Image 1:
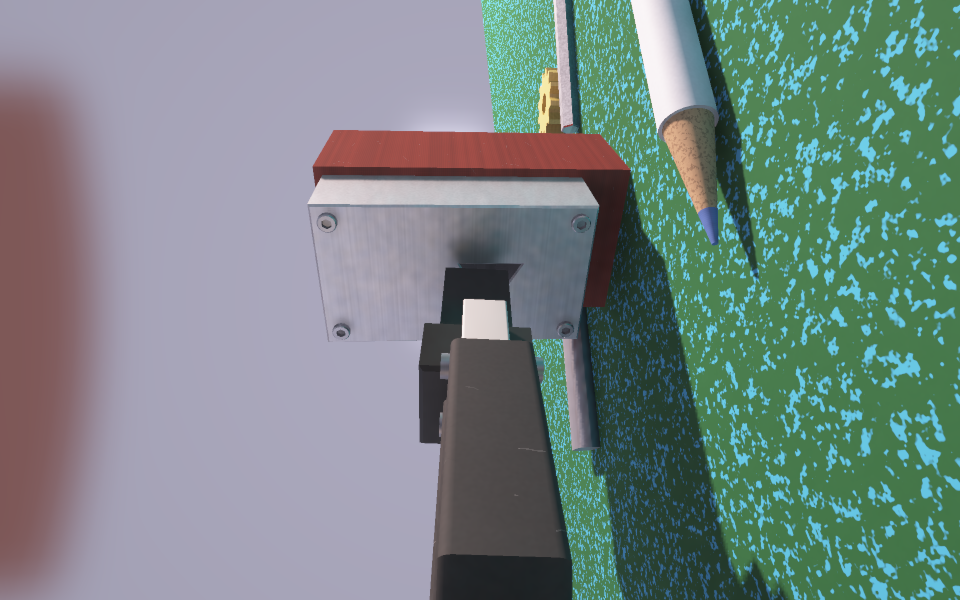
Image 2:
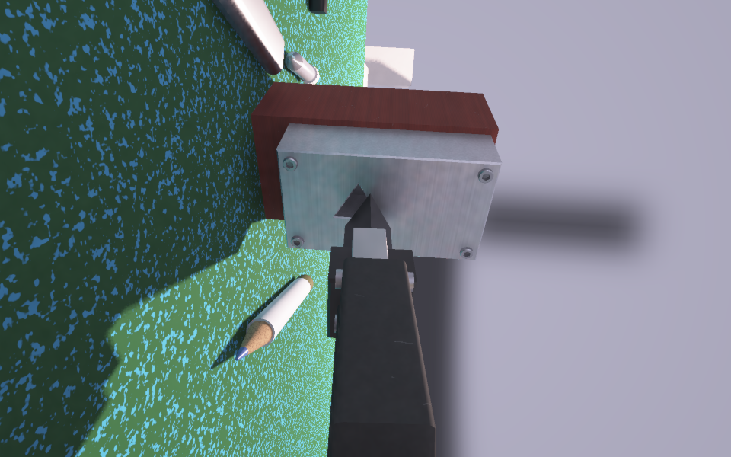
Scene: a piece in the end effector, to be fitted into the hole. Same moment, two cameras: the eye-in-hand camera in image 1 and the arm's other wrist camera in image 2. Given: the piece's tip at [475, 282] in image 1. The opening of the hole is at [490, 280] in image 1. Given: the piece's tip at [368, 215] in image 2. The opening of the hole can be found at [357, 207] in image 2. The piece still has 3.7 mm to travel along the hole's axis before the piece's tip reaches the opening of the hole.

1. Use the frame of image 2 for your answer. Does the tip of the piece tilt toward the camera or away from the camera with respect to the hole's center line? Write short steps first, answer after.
Tip at [368, 215]
10 mm back along its center line: [368, 229]
If it were straight, that would be at [367, 229]
The difference has a component of 0.9 px toward the camera
At about 1.9 px/mm, that's 0.9 / 1.9 = 0.5 mm
Its rear end leans asin(0.5 / 10) = 3° that way, so its tip points away from the camera
Answer: away
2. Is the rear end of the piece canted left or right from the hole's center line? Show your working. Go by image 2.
Tip at [368, 215]
10 mm back along its center line: [368, 229]
If it were straight, that would be at [367, 229]
The difference has a component of 1.4 px right
At about 2.42 px/mm, that's 1.4 / 2.42 = 0.6 mm
Its rear end leans asin(0.6 / 10) = 3° that way, so its tip points left
Answer: right
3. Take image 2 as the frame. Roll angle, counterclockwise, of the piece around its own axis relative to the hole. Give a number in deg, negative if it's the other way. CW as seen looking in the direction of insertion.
-1
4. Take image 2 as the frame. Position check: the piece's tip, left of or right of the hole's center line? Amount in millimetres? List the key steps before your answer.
Tip at [368, 215], hole at [357, 207]
Gap along the axis ≈ 3.7 mm
Pushed straight in, it lands at [369, 210]
Its miss has a component of 11.6 px right
Scale that way ≈ 2.28 px/mm
Offset = 11.6 / 2.28 = 5.1 mm
Answer: right, 5.1 mm
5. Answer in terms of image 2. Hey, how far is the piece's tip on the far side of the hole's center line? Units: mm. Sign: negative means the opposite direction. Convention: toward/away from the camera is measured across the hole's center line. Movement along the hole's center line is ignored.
+0.9
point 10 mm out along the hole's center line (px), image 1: [492, 296]
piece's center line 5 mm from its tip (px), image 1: [475, 291]
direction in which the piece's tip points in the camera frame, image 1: [0.00, -0.58, 0.81]
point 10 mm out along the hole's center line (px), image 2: [355, 221]
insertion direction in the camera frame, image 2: [0.06, -0.62, 0.79]
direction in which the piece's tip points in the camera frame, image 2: [0.00, -0.58, 0.81]
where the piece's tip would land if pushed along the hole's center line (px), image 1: [475, 276]
